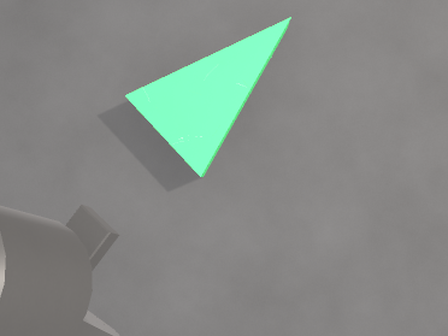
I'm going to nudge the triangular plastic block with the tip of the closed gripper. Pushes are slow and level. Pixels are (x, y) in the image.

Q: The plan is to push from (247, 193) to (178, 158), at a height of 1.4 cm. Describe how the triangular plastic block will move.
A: It slides, and turns clockwise by about 30° (seen from above).
